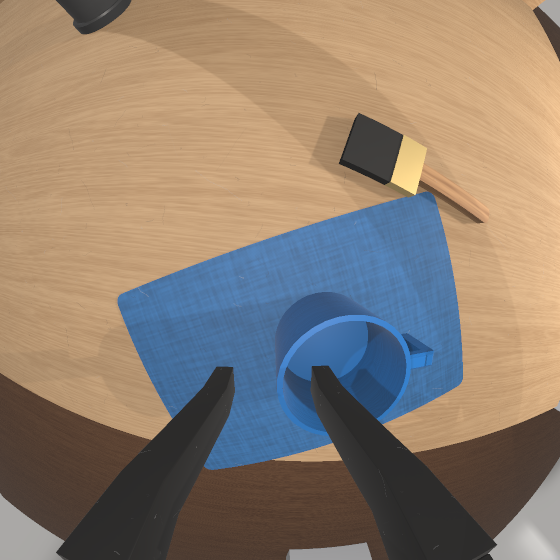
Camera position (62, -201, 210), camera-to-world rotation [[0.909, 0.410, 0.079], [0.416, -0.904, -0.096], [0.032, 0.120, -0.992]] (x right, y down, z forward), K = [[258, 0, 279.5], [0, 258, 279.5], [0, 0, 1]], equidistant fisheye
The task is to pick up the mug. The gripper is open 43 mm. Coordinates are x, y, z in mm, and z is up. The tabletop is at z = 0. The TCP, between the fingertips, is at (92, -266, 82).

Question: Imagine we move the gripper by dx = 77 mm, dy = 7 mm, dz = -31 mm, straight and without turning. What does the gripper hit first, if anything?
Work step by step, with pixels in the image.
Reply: Path of the gripper's tip: (272, 380) to (371, 384)
Height above the table: 82 mm to 51 mm
After 28 mm, a finger hits the mug at (277, 384).
Answer: The mug

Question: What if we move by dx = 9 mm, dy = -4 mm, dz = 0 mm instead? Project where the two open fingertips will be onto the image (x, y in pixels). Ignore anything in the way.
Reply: (246, 390) and (321, 389)

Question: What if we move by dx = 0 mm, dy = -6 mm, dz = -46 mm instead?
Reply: (239, 355) and (298, 355)

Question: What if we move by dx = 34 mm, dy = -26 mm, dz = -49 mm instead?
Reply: (270, 391) and (325, 389)

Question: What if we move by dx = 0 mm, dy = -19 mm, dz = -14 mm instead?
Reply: (226, 391) and (294, 391)

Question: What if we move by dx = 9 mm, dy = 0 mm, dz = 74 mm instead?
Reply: (232, 491) and (362, 483)

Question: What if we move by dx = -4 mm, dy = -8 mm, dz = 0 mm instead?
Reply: (223, 388) and (298, 388)

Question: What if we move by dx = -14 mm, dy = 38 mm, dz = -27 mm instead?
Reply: (242, 300) and (311, 300)

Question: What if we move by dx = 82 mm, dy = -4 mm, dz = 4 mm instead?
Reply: (355, 429) and (414, 418)
